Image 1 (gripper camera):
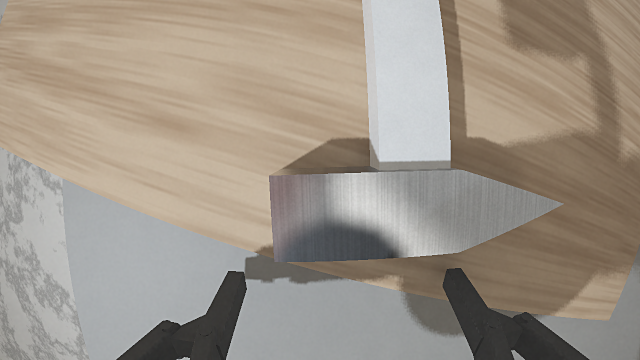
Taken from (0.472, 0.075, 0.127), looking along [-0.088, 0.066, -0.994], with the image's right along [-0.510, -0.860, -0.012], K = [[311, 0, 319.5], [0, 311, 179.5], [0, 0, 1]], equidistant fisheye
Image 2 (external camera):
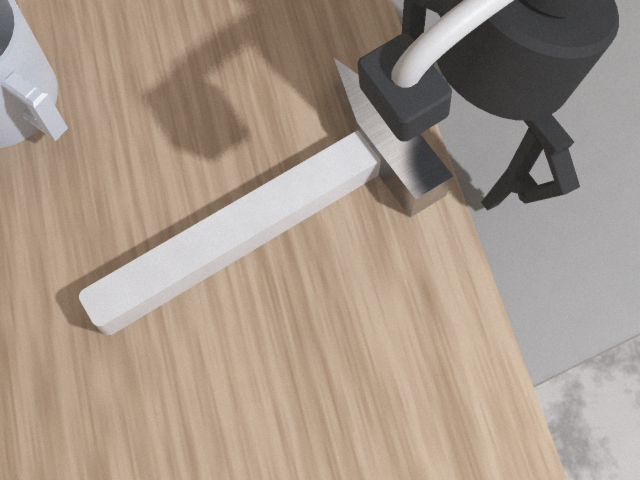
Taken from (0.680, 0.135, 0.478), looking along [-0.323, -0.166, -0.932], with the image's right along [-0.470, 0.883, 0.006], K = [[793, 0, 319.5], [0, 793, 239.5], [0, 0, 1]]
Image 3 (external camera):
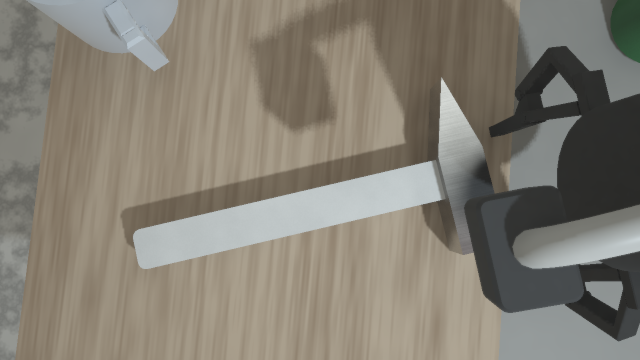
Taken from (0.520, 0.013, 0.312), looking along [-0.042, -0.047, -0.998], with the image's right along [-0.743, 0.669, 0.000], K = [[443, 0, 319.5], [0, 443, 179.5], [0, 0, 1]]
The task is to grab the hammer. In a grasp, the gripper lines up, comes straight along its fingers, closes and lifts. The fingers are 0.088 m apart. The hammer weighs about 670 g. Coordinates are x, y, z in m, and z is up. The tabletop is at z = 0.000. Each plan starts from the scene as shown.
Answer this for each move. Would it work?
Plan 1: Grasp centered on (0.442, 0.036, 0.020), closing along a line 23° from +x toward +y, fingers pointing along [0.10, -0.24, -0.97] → No.
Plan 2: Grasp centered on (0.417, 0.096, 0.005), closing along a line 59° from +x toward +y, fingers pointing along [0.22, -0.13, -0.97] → No.
